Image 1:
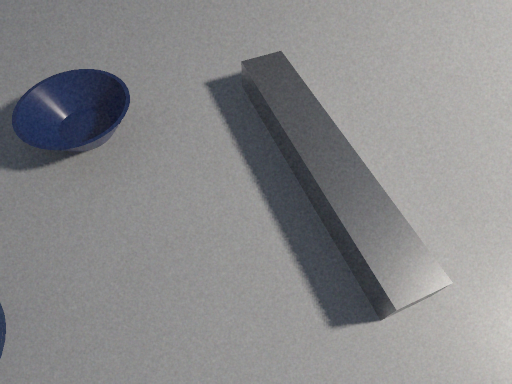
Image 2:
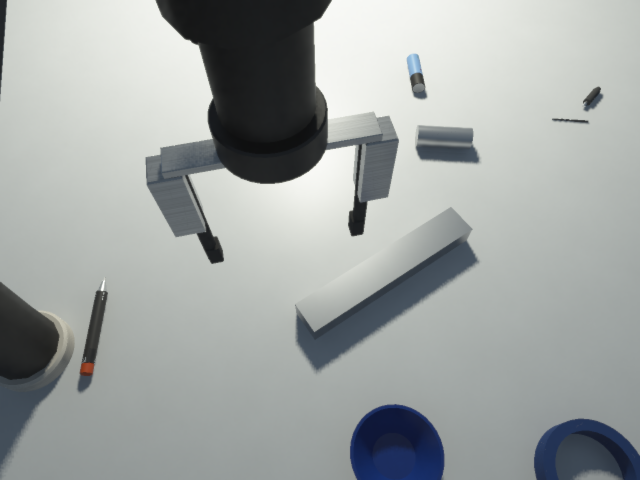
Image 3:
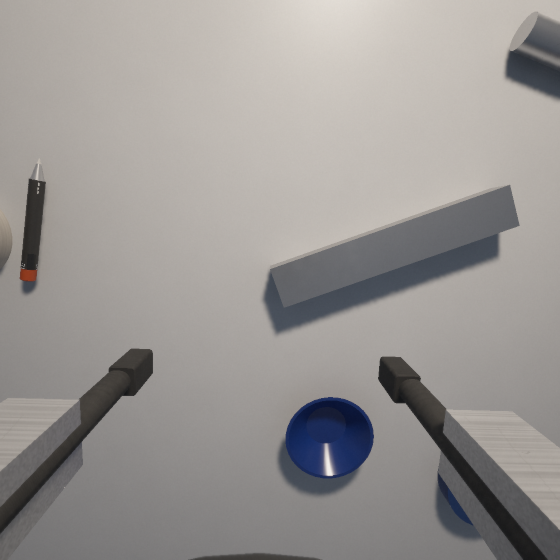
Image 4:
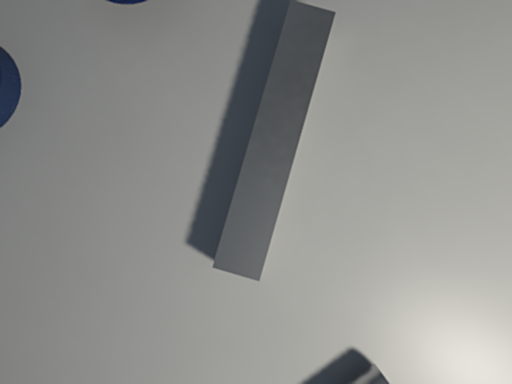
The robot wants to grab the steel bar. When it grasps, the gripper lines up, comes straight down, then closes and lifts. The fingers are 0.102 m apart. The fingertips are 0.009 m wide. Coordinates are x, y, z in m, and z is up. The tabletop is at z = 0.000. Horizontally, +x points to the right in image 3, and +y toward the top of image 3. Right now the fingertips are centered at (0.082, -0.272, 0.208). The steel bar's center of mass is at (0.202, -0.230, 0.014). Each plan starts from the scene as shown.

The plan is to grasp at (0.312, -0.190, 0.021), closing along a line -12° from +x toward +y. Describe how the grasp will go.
It slips out as the fingers close.

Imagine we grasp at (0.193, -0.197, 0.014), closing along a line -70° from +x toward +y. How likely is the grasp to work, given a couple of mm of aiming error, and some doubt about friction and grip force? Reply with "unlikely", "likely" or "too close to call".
unlikely
